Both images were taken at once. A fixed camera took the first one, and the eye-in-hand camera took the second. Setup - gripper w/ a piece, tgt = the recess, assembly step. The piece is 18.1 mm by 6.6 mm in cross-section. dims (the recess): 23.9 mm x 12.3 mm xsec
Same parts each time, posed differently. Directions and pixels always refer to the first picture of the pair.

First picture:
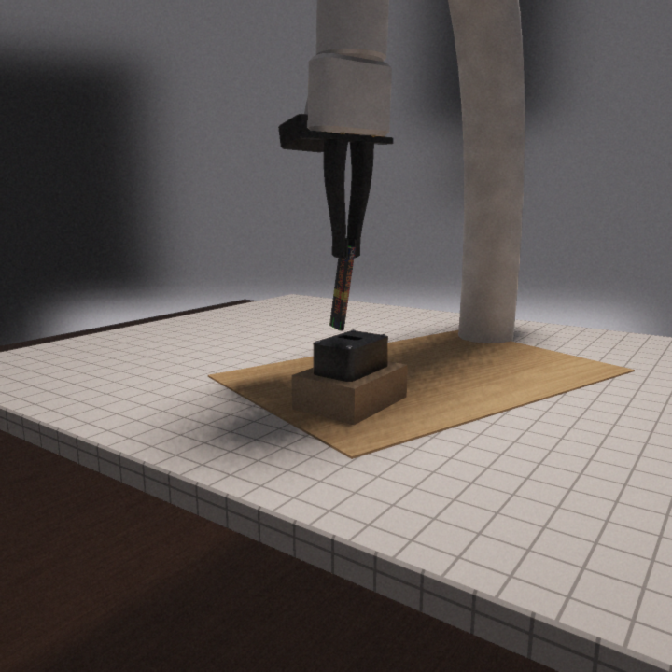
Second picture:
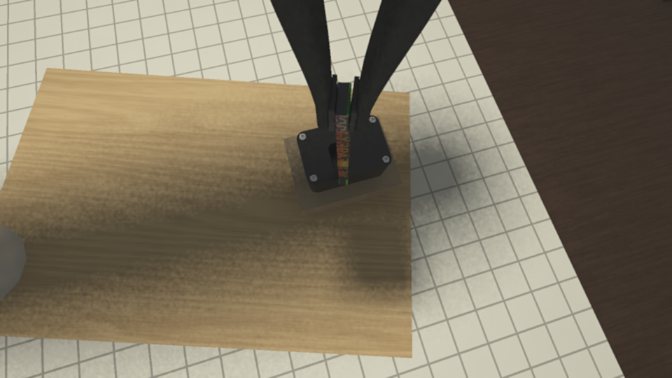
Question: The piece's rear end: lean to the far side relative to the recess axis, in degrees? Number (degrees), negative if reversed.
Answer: -3
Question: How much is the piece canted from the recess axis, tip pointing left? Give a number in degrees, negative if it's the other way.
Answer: 7
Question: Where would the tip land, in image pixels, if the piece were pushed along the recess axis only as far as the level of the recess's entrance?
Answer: (336, 335)
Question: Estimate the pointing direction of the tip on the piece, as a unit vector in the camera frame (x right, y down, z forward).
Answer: [-0.13, 0.95, 0.28]

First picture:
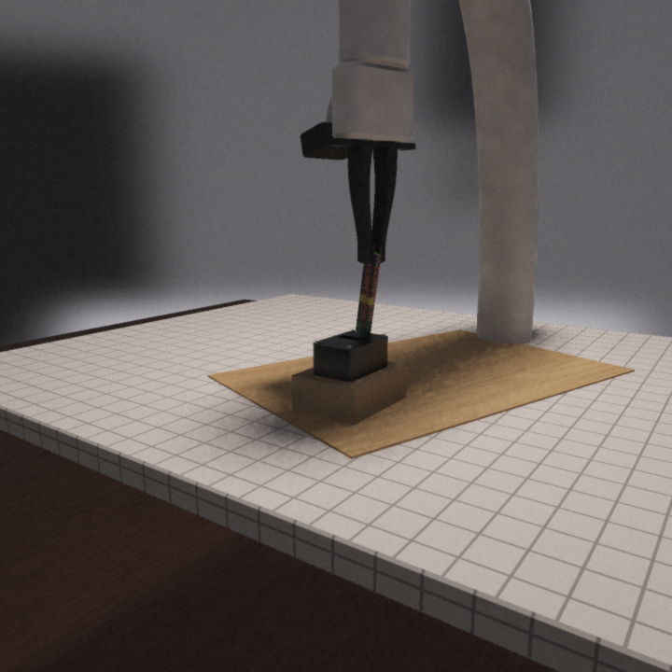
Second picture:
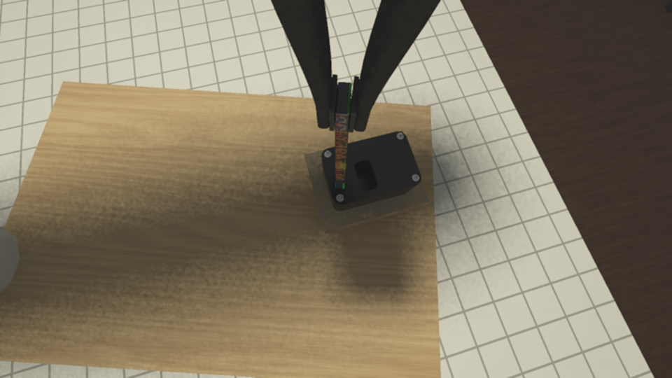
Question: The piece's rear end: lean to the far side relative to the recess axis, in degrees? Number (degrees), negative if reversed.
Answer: -5
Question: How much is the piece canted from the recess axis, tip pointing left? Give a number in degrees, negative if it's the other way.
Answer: 6
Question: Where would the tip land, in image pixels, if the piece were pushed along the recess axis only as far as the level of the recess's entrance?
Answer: (362, 334)
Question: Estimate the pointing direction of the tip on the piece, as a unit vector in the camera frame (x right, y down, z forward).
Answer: [-0.11, 0.94, 0.32]

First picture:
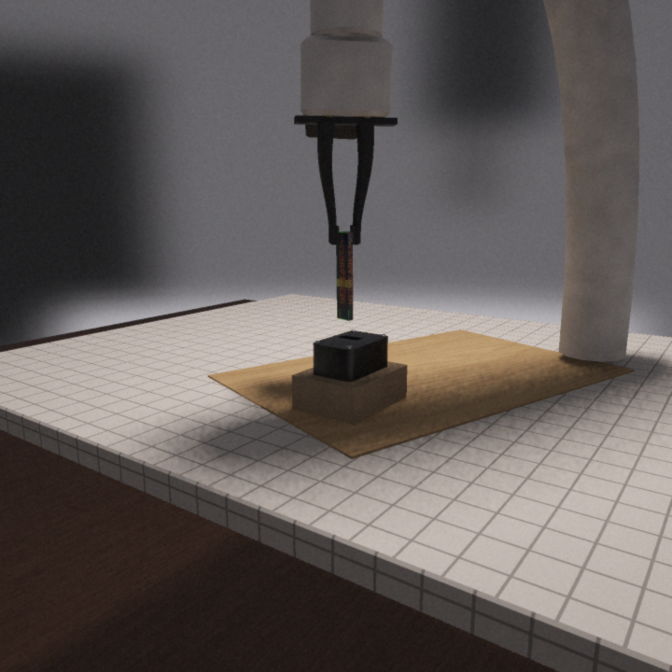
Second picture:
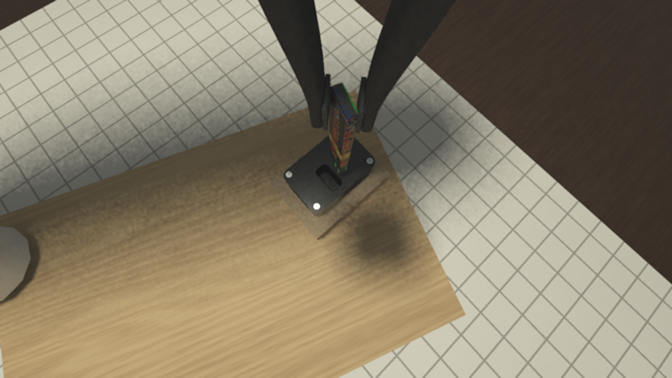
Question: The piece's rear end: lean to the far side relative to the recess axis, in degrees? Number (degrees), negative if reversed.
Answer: 1
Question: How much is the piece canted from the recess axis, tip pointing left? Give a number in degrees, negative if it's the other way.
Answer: -1
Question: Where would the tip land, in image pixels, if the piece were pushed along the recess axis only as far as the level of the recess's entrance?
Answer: (344, 339)
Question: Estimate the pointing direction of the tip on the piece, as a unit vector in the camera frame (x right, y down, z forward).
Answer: [0.01, 0.98, 0.21]

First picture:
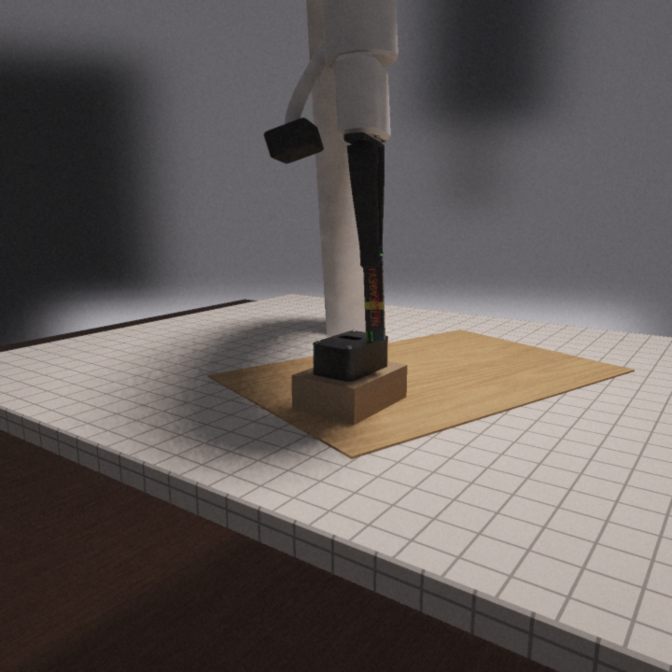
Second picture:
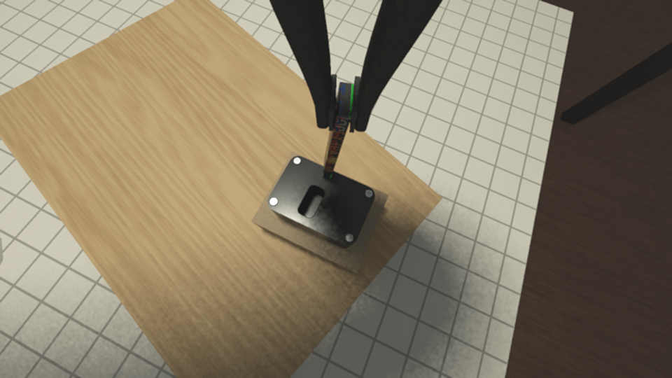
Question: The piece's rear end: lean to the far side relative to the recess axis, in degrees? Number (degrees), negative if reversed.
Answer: -4
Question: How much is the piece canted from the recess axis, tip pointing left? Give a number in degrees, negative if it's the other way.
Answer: -3
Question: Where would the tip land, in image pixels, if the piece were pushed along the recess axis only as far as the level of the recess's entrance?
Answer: (375, 341)
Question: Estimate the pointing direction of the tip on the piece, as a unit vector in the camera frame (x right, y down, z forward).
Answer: [0.05, 0.96, 0.29]

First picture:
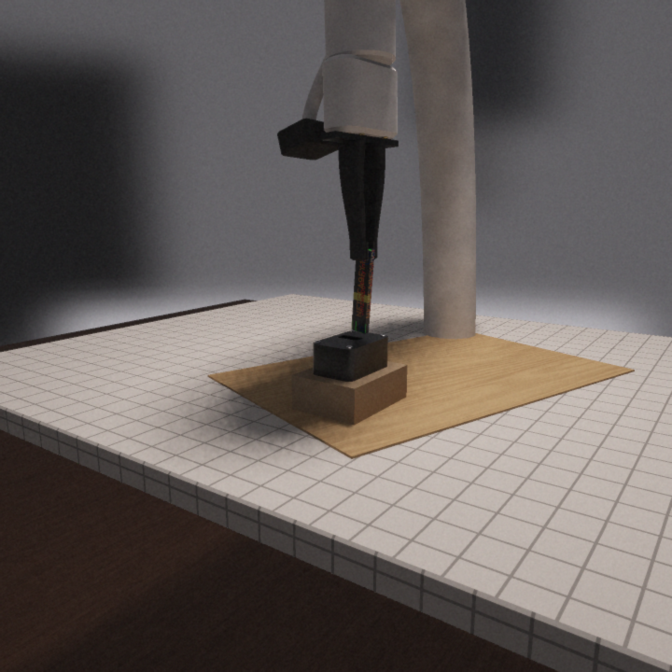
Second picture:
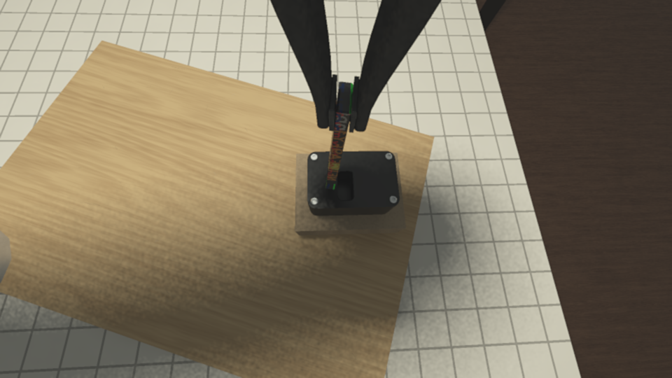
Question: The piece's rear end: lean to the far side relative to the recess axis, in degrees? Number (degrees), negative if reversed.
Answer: -6
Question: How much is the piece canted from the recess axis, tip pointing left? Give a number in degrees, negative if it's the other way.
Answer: 3
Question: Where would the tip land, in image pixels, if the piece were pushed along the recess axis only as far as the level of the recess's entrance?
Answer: (359, 336)
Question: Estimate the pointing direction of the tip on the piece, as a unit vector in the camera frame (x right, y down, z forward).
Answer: [-0.05, 0.94, 0.33]
